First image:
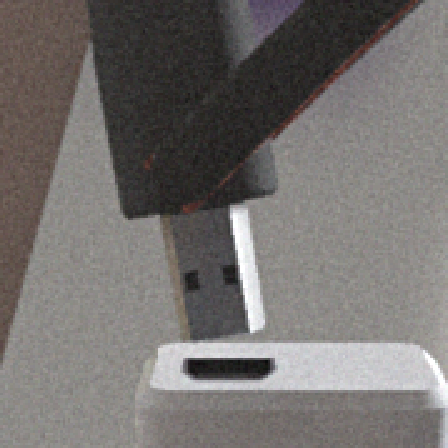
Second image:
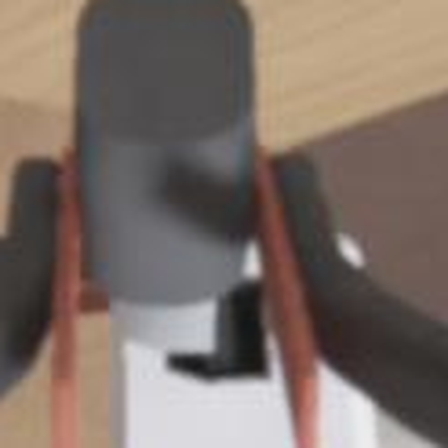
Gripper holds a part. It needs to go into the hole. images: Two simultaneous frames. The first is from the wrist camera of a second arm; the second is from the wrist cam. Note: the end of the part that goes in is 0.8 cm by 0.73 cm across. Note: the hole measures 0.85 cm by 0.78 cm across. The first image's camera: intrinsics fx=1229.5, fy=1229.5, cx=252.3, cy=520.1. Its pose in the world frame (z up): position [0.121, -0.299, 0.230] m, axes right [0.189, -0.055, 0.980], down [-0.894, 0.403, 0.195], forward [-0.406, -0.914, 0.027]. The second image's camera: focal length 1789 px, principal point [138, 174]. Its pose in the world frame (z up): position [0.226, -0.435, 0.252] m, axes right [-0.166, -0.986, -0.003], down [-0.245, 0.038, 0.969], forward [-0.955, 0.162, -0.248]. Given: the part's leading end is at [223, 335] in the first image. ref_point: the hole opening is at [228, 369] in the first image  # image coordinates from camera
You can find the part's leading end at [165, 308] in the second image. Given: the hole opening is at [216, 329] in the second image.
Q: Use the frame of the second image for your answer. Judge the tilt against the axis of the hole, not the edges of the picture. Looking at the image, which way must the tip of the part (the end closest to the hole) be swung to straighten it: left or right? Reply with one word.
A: right

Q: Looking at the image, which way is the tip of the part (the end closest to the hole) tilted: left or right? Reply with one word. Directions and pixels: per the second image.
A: left

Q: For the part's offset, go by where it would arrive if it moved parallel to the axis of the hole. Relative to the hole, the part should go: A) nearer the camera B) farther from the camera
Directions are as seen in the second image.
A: A

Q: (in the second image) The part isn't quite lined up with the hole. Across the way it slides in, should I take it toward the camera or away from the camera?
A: toward

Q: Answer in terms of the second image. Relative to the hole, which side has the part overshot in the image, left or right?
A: Left

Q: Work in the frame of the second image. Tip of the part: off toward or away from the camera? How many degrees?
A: Toward, 7.3°

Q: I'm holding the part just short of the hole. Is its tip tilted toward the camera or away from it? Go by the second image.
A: Toward the camera.
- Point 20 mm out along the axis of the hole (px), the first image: [227, 161]
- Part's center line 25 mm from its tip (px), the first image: [176, 61]
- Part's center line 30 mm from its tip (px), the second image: [164, 73]
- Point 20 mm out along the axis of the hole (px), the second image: [189, 231]
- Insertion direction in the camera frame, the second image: [0.14, 0.43, 0.89]
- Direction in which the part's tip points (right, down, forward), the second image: [0.01, 0.57, 0.82]
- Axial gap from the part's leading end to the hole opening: 4.3 mm
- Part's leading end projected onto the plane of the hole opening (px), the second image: [172, 327]
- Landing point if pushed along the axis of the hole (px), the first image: [223, 379]

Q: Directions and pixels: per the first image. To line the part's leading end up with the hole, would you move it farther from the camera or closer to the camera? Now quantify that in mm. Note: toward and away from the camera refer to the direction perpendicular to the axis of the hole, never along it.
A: Farther, 3.6 mm

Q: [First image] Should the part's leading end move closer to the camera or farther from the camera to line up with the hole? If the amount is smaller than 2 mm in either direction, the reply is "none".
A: Farther
